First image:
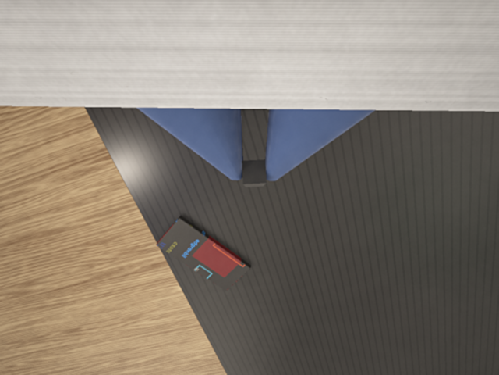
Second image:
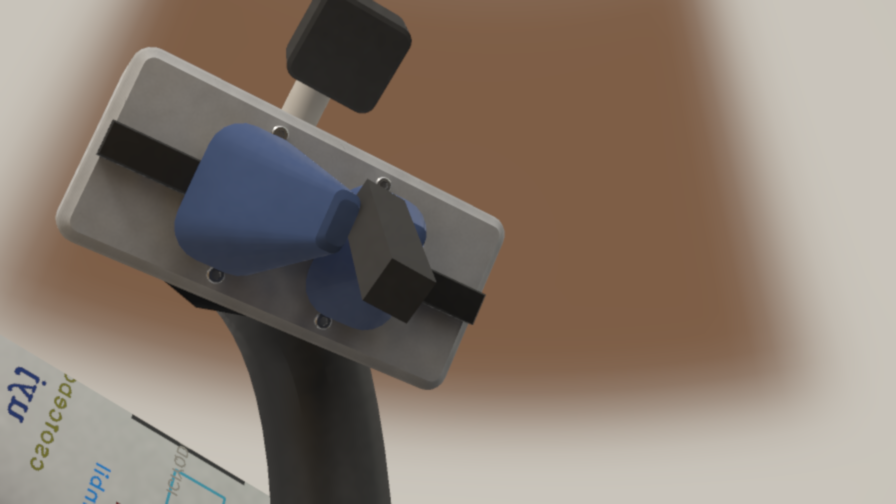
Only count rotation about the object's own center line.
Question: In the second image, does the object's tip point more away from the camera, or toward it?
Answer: Toward
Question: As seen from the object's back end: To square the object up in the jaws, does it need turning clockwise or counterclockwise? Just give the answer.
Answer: Clockwise
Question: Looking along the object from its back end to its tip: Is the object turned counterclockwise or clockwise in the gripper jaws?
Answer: Counterclockwise
